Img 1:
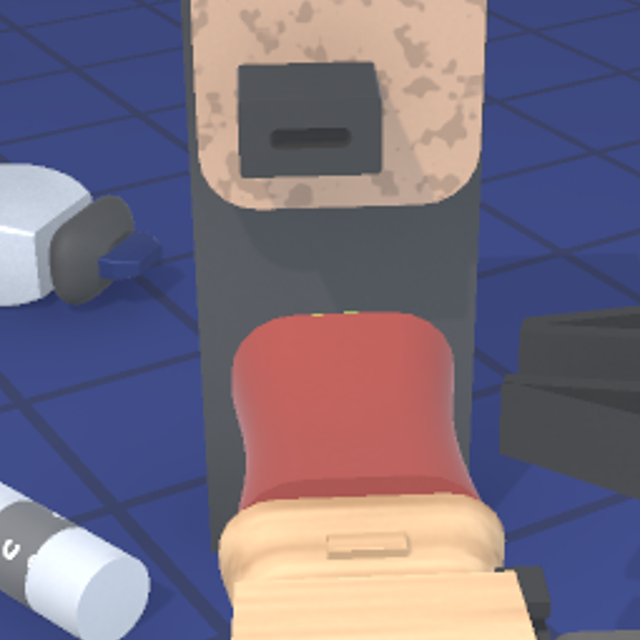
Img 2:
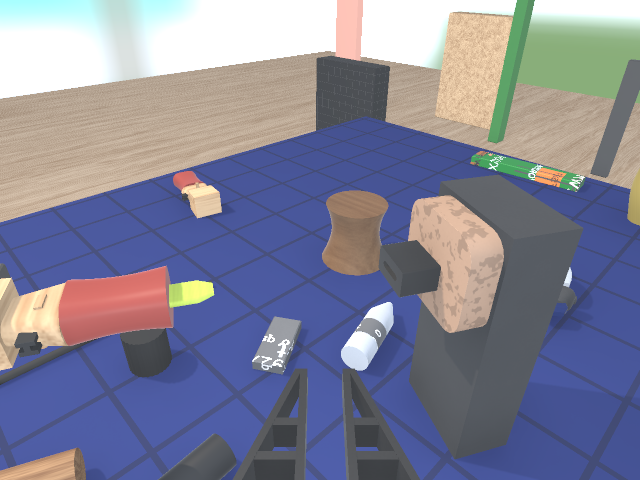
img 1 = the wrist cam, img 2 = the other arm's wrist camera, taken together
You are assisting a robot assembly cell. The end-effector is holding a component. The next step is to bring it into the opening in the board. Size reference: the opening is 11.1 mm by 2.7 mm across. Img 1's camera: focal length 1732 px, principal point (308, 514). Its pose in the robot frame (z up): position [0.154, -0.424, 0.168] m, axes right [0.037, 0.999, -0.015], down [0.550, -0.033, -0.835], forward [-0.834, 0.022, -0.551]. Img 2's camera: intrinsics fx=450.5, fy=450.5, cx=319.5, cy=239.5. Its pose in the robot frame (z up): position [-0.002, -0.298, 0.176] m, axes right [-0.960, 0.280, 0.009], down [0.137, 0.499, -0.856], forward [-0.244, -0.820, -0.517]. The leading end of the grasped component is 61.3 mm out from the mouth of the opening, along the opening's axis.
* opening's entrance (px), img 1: (310, 138)
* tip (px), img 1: (336, 318)
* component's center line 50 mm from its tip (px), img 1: (369, 616)
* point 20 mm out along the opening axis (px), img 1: (316, 199)
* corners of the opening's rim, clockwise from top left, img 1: (268, 129), (351, 127), (351, 147), (269, 149)
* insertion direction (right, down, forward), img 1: [-0.04, -0.55, 0.83]
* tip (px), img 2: (213, 288)
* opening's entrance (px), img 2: (389, 270)
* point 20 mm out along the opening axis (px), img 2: (336, 279)
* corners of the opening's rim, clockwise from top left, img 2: (384, 259), (396, 276), (395, 282), (383, 265)
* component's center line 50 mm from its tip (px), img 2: (37, 317)
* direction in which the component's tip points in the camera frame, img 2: [0.96, -0.14, 0.24]
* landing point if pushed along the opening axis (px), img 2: (391, 260)
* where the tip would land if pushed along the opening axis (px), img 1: (312, 104)
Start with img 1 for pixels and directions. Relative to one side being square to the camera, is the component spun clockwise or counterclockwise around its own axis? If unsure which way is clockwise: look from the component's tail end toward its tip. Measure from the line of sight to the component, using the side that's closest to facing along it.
clockwise
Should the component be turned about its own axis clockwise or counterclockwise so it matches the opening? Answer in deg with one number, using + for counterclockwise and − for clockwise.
0
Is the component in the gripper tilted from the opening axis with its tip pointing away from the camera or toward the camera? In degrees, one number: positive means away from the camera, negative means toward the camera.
0
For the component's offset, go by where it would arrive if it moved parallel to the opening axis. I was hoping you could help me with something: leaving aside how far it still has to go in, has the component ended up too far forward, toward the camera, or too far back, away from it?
forward
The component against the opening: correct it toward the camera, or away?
away
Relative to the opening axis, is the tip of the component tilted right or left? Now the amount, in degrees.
0°
